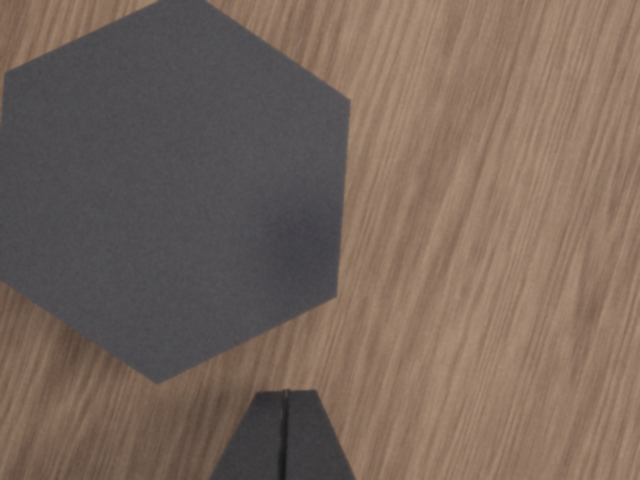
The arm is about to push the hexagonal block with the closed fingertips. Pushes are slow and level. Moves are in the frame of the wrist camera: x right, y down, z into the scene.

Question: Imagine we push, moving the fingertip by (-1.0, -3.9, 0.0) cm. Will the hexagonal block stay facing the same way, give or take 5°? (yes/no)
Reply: no
